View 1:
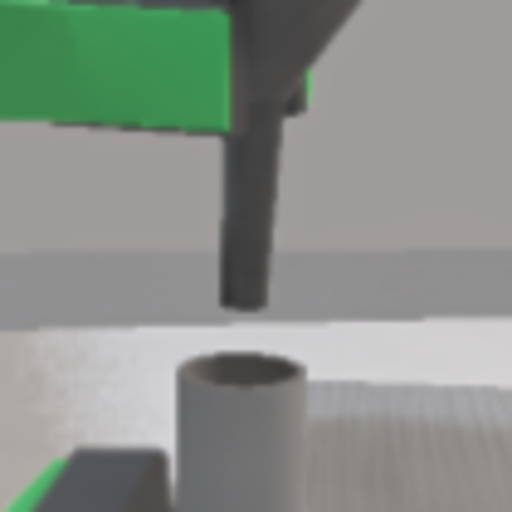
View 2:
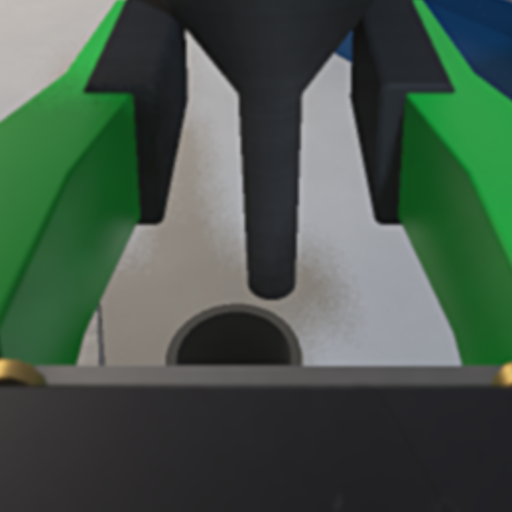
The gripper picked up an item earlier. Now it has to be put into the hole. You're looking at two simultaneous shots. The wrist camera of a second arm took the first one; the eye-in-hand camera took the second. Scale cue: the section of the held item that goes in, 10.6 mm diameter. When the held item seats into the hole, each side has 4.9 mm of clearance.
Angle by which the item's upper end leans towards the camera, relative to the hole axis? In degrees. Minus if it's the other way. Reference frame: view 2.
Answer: -2
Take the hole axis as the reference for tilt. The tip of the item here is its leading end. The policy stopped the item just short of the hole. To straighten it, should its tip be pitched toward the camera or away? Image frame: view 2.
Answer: Its tip should be pitched away from the camera.
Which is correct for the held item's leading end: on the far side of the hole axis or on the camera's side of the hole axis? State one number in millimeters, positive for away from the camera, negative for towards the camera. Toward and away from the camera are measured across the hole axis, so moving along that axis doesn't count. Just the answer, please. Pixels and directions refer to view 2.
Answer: 1.7
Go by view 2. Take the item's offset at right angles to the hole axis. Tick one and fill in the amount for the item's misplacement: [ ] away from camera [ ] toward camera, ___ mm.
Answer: Away from camera, 1.7 mm
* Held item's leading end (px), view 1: x=242, y=305
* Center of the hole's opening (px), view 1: x=243, y=369
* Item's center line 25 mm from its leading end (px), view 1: x=250, y=165
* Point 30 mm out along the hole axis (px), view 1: x=247, y=210
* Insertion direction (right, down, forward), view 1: [-0.06, 0.97, 0.25]
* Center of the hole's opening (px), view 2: x=233, y=356
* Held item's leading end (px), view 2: x=271, y=282
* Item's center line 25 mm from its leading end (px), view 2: x=270, y=153
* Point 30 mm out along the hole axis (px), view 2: x=231, y=211
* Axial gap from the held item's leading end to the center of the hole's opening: 14.1 mm
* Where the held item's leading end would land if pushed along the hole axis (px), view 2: x=271, y=347
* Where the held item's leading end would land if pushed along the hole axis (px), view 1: x=241, y=380
